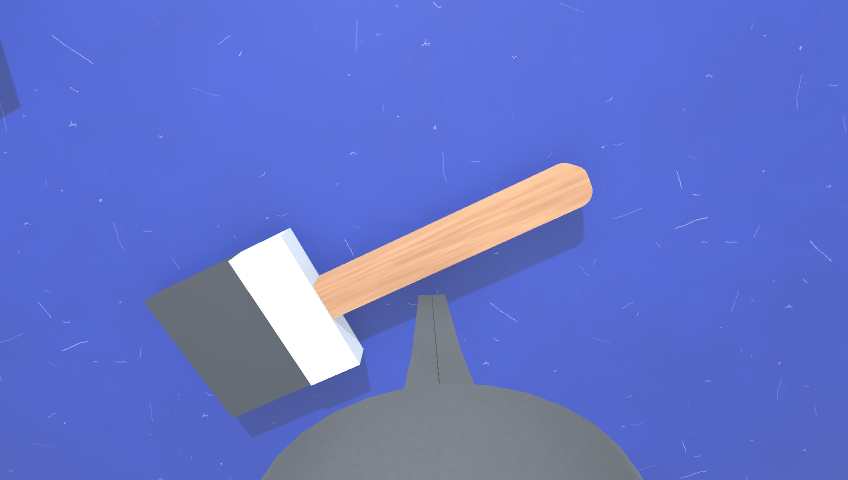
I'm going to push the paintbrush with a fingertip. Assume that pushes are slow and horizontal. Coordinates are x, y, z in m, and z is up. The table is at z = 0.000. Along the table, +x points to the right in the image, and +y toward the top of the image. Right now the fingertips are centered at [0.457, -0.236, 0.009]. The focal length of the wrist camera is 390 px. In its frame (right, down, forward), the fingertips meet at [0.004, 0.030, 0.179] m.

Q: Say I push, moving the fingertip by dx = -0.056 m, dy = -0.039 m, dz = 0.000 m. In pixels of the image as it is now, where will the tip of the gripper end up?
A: [315, 378]

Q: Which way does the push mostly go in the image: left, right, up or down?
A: left

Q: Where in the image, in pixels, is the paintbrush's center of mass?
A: [322, 298]

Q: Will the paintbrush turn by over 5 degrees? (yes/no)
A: yes

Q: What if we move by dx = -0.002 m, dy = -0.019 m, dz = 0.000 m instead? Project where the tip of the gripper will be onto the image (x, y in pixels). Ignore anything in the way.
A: [428, 341]

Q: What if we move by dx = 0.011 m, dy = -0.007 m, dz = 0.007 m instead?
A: [457, 324]

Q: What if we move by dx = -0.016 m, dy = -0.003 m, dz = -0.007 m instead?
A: [397, 304]

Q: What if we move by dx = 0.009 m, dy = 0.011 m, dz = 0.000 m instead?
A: [453, 281]
